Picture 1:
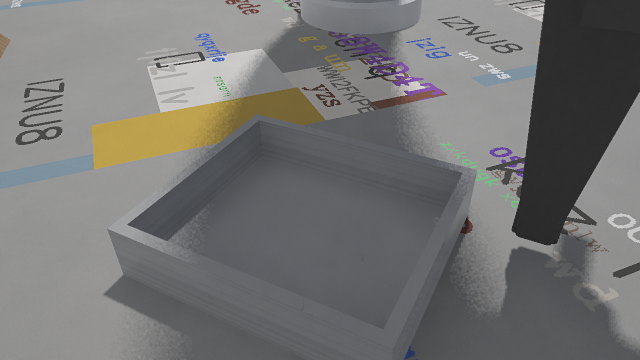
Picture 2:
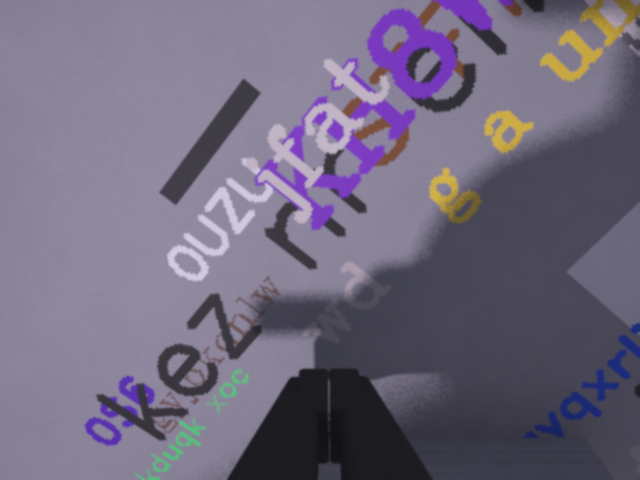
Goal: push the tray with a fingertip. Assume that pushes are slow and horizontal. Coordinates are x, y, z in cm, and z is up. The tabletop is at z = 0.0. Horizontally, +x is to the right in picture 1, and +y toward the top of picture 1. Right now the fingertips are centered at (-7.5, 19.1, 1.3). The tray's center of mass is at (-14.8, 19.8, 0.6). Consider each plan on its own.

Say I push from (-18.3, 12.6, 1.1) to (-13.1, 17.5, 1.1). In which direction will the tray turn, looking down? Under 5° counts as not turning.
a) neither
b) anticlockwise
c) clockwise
b

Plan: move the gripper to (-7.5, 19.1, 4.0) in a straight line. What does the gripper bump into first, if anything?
Nothing

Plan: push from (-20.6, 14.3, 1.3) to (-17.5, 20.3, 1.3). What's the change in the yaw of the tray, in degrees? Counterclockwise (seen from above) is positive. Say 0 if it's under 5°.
-25

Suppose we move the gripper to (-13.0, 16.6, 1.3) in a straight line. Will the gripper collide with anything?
Yes

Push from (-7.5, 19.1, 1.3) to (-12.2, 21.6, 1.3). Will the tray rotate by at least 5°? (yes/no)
yes

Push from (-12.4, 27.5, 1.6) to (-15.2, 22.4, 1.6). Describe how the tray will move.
It slides, and turns counterclockwise by about 10° (seen from above).

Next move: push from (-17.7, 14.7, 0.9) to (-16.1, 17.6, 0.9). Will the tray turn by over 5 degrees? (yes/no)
no

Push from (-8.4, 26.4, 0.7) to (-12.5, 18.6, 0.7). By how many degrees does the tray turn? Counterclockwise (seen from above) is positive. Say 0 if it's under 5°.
-32

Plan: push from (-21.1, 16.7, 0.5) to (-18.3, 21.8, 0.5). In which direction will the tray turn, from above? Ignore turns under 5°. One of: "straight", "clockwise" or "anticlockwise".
clockwise

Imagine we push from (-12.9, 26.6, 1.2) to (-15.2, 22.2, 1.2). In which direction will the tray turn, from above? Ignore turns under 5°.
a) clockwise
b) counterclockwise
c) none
b

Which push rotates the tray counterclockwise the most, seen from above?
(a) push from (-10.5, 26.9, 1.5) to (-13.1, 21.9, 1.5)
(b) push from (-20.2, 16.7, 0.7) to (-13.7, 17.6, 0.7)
(b)
